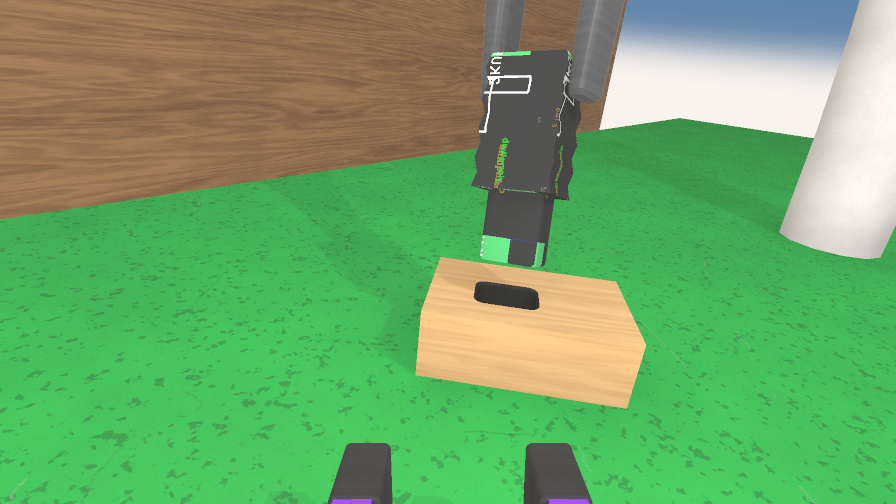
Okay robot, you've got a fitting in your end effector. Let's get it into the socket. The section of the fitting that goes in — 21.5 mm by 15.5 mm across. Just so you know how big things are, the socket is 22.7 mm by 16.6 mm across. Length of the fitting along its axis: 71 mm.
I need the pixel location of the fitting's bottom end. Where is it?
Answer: (512, 262)

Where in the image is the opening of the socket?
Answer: (506, 294)

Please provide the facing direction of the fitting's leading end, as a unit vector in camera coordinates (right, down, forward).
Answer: [-0.13, 0.99, 0.07]

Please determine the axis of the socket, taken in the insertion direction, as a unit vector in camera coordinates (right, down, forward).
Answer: [-0.10, 0.92, 0.38]

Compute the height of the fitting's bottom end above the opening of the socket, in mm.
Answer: 14.5

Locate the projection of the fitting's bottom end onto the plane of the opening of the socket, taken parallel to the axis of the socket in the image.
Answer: (506, 297)

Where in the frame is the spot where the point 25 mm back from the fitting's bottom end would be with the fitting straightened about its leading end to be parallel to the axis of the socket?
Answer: (523, 196)

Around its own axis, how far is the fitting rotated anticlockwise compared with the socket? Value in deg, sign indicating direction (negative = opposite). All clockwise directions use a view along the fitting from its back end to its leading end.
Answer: -22.4

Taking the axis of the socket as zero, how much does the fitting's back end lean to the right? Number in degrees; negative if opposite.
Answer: -1.5

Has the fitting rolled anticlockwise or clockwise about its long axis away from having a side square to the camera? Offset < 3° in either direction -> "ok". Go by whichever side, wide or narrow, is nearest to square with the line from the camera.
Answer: clockwise

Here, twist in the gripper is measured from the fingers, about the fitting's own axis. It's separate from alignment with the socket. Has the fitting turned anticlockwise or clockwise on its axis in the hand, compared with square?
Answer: anticlockwise

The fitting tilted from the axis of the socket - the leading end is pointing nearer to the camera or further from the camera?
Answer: nearer

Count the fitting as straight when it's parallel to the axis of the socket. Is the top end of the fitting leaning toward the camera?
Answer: No

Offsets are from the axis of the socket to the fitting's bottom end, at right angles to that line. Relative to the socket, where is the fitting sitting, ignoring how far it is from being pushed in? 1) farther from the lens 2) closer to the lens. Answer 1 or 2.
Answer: 2

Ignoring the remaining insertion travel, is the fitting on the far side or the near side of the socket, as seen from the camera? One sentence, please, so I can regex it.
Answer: It is on the near side.
